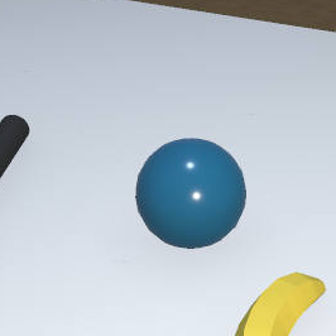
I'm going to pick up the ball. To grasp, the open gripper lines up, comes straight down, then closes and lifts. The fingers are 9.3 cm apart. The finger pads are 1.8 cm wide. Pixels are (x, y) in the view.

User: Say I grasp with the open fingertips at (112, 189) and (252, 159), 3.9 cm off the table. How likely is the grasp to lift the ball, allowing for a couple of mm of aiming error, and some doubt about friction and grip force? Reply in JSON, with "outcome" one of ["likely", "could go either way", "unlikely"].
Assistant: {"outcome": "likely"}
